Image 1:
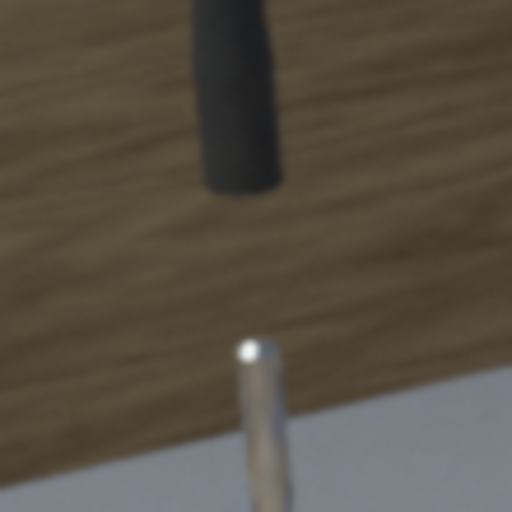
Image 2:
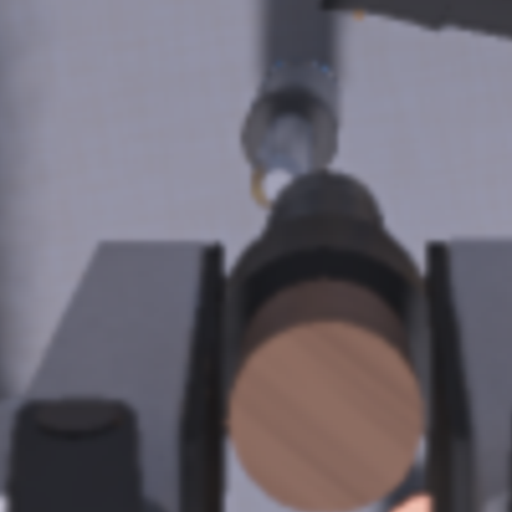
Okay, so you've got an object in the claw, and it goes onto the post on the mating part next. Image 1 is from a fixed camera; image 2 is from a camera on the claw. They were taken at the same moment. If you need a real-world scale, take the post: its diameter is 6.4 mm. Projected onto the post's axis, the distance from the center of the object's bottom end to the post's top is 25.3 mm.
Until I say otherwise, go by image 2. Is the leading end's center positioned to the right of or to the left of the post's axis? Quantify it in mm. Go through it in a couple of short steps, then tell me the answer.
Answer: Leading end at (325, 229), post at (278, 185)
Gap along the axis ≈ 25.3 mm
Pushed straight on, it lands at (327, 196)
Its miss has a component of 48.4 px to the right
Scale that way ≈ 9.25 px/mm
Offset = 48.4 / 9.25 = 5.2 mm
Answer: right, 5.2 mm
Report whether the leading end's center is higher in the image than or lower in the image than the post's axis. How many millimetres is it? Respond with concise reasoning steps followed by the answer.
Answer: Leading end at (325, 229), post at (278, 185)
Gap along the axis ≈ 25.3 mm
Pushed straight on, it lands at (327, 196)
Its miss has a component of 10.4 px toward the bottom of the picture
Scale that way ≈ 9.23 px/mm
Offset = 10.4 / 9.23 = 1.1 mm
Answer: lower, 1.1 mm
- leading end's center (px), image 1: (244, 185)
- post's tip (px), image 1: (256, 340)
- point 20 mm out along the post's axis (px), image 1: (243, 211)
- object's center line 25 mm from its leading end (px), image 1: (228, 15)
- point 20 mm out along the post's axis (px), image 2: (273, 210)
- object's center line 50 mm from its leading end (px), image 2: (325, 317)
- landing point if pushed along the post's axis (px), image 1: (260, 351)
